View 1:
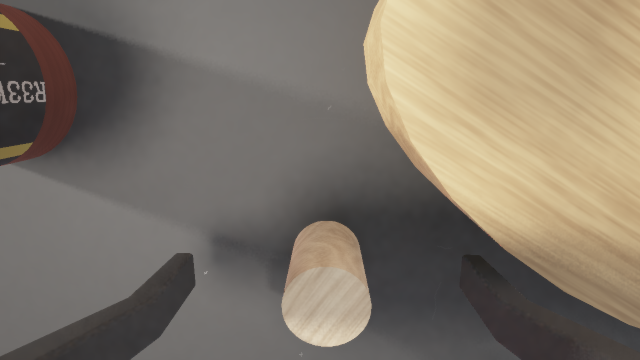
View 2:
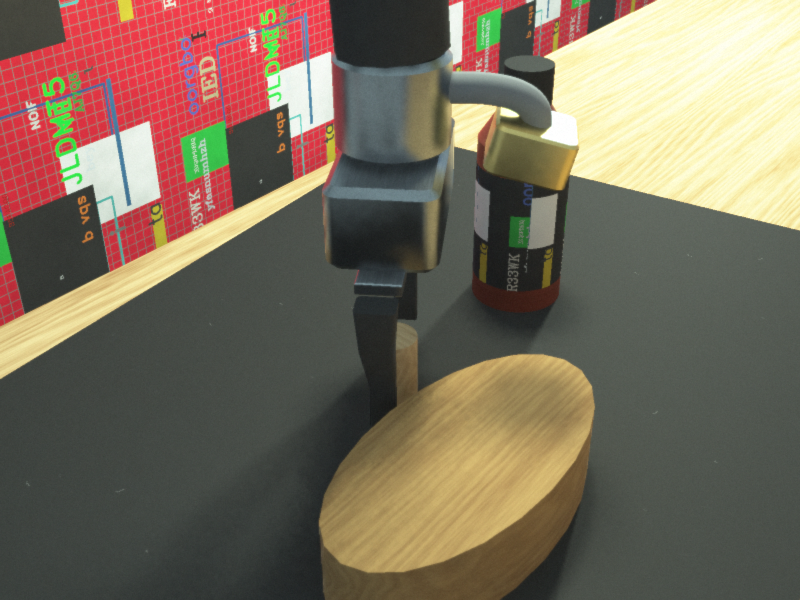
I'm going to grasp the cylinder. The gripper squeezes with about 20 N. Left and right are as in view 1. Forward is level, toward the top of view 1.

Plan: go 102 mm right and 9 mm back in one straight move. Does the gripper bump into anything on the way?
Yes.
